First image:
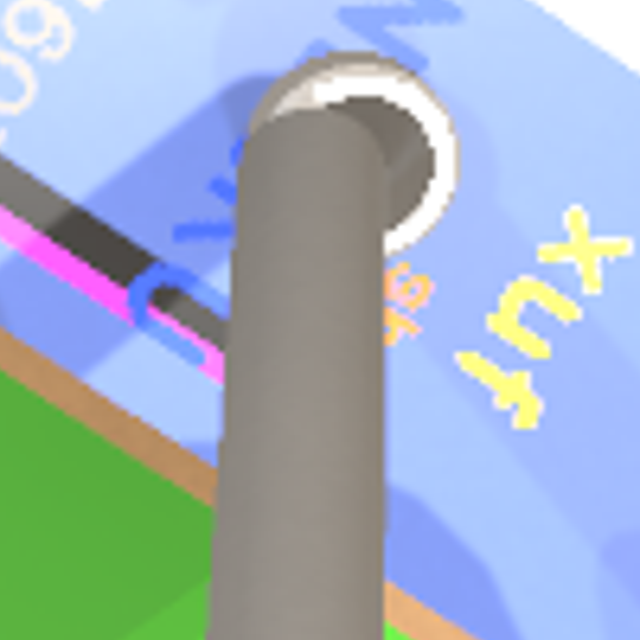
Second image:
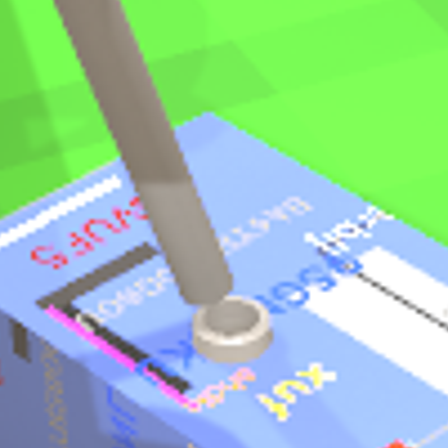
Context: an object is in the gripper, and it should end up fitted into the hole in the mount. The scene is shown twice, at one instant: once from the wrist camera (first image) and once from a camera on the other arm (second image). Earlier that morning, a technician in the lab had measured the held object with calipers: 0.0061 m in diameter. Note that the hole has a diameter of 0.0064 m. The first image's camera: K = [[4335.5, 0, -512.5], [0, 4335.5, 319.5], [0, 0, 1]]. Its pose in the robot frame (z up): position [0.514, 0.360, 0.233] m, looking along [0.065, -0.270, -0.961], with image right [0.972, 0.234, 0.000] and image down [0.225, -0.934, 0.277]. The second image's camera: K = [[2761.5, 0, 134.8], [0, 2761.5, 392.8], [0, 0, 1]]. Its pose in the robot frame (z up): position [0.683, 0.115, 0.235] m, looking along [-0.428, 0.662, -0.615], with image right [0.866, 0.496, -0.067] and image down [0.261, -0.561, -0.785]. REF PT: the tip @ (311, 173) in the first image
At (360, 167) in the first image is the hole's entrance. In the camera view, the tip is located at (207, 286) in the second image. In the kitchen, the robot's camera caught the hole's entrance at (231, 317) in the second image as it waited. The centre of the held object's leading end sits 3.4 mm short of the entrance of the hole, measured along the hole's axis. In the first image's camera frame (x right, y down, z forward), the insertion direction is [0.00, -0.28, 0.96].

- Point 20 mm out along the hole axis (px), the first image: (461, 295)
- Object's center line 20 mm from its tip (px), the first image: (303, 413)
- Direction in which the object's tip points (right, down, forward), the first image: [0.18, -0.48, 0.86]
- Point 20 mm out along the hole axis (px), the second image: (222, 165)
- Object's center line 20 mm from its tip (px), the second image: (153, 159)
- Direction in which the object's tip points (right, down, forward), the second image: [0.30, 0.64, 0.71]
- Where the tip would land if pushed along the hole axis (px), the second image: (208, 311)
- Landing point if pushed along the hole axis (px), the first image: (297, 154)
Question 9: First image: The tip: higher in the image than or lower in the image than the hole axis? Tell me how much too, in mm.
Higher, 0.6 mm
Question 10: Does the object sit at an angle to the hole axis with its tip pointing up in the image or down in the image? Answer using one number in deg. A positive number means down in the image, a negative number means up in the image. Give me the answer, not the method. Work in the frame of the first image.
-13
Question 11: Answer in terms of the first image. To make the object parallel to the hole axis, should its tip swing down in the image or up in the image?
Down
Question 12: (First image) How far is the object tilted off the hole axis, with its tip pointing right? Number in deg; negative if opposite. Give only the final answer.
10
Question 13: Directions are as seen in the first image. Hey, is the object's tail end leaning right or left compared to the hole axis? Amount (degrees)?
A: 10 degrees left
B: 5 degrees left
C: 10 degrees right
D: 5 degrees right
A
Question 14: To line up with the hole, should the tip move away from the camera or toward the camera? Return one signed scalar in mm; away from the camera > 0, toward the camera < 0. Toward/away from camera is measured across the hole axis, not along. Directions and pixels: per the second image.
-1.4
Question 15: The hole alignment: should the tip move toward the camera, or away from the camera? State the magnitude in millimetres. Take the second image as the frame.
Toward, 1.4 mm
